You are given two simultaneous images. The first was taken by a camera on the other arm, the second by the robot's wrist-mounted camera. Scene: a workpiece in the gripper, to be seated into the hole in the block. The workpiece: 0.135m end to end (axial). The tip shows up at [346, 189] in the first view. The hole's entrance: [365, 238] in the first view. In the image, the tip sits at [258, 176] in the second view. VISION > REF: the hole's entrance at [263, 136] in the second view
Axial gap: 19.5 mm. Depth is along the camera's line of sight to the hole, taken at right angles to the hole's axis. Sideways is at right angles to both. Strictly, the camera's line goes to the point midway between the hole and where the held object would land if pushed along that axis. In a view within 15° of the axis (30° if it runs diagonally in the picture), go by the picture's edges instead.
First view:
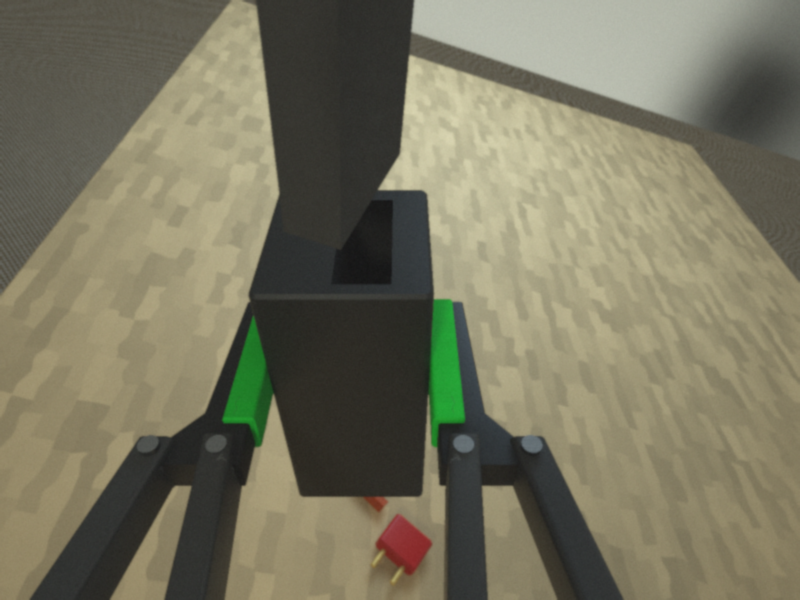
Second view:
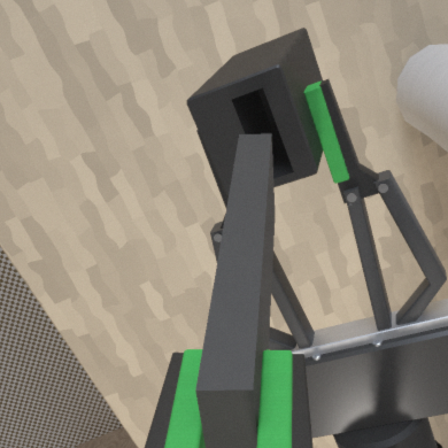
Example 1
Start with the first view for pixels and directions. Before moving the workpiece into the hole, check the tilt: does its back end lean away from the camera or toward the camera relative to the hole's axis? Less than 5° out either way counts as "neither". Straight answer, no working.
toward
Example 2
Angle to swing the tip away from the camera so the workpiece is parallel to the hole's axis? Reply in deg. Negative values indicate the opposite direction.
-8.4
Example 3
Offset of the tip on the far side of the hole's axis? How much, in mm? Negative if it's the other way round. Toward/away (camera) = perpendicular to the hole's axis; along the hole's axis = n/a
-9.0
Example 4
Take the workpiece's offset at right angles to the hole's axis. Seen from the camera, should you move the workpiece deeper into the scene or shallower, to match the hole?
Deeper
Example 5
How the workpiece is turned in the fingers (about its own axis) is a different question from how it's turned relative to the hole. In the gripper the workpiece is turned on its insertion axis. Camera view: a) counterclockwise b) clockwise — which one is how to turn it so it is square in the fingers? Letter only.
b
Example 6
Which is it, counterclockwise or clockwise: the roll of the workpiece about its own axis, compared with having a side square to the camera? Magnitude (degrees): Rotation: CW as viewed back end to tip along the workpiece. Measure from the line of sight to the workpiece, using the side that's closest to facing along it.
23.3° clockwise
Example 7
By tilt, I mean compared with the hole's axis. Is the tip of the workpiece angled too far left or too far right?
Too far left
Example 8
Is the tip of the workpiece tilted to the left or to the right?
The tip is tilted to the left.
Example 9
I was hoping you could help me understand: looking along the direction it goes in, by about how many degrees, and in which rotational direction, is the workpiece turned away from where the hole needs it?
19.5° clockwise
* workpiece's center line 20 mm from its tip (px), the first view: [346, 104]
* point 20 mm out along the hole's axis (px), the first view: [361, 166]
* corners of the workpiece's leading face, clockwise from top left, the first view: [351, 140], [400, 153], [340, 249], [283, 231]
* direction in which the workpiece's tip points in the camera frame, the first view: [-0.08, 0.63, 0.77]
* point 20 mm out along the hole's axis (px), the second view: [255, 152]
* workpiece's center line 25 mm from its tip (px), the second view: [254, 207]
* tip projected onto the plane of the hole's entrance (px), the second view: [265, 160]
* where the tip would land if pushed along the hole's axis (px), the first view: [352, 261]
